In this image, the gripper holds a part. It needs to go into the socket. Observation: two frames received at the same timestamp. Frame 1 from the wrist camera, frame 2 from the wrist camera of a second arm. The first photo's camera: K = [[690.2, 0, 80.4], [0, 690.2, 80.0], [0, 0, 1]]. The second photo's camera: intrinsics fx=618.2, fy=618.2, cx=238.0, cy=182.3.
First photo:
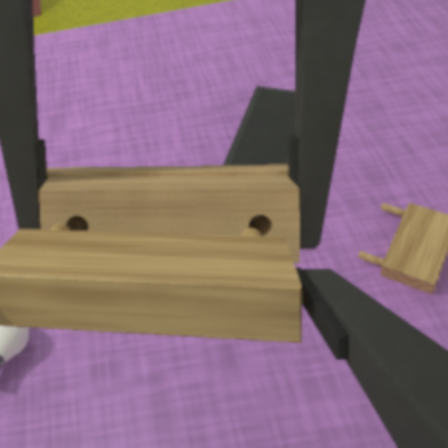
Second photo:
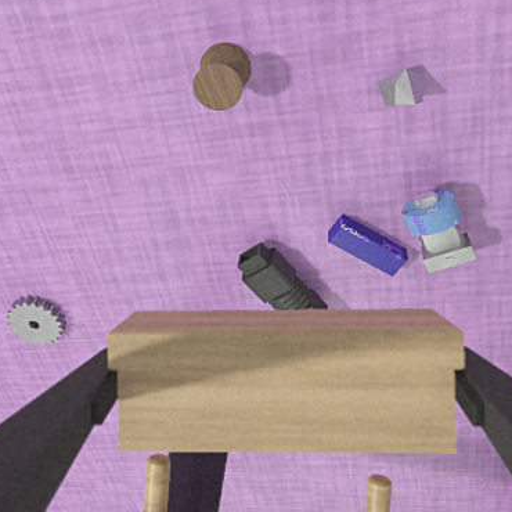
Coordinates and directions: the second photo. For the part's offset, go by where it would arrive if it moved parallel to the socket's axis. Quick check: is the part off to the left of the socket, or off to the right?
It's off to the left.
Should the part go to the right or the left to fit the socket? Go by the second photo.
It should go to the right.
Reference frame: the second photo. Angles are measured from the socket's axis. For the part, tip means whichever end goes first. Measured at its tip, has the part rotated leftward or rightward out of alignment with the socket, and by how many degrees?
Rightward, 5°
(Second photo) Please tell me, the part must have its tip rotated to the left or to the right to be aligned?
To the left.
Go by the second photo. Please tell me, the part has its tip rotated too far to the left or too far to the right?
Too far to the right.
